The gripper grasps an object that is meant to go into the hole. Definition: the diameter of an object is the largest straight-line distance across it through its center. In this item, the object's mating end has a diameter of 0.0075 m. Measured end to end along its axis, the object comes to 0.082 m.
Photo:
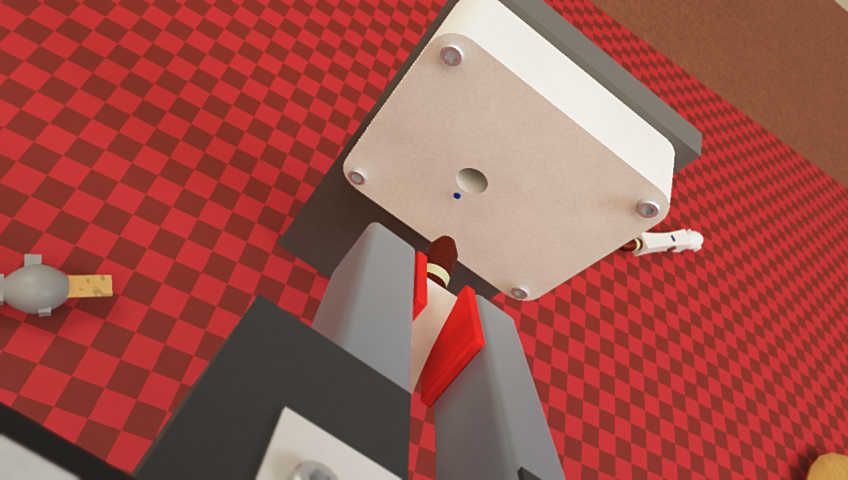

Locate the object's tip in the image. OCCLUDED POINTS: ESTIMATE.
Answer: [447, 241]
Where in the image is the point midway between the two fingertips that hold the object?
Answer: [424, 298]
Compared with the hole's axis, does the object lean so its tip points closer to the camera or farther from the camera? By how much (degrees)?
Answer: closer, 3 deg
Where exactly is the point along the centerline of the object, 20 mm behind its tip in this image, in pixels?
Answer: [419, 307]
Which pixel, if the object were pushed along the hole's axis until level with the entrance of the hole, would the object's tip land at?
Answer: [473, 181]
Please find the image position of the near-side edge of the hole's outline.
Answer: [477, 169]
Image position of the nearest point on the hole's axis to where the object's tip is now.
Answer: [445, 240]
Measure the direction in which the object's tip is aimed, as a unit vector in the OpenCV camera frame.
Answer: [0.33, -0.72, 0.61]
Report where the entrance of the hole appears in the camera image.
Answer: [471, 181]
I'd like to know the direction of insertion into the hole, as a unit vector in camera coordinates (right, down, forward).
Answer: [0.33, -0.68, 0.65]
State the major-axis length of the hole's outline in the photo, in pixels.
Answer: 33 px
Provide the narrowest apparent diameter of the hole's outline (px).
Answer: 24 px
